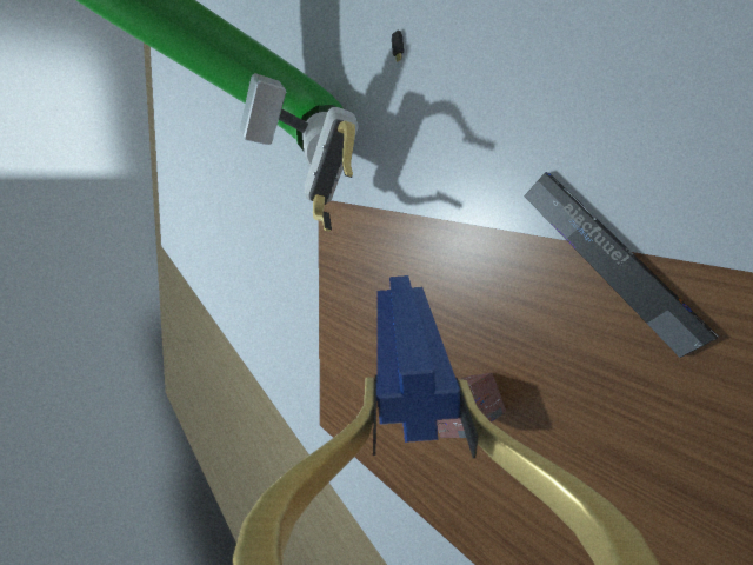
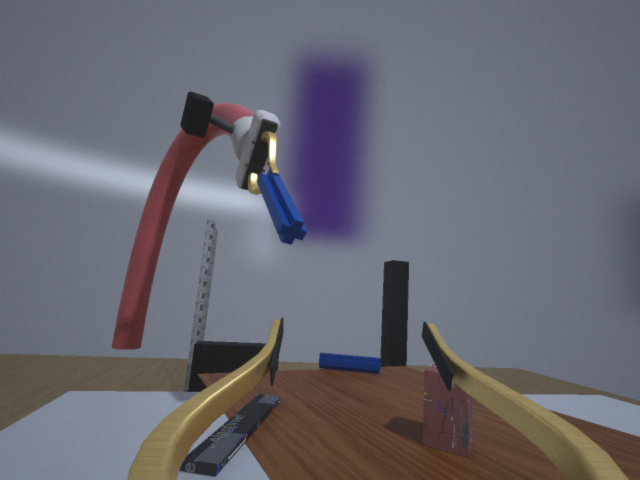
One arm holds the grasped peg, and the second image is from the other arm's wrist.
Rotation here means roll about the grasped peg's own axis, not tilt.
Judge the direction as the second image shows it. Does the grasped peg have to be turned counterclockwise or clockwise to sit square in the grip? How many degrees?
Counterclockwise, 7 deg
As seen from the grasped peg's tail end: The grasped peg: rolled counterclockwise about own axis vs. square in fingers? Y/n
Yes
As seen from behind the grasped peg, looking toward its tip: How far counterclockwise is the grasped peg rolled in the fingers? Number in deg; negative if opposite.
7
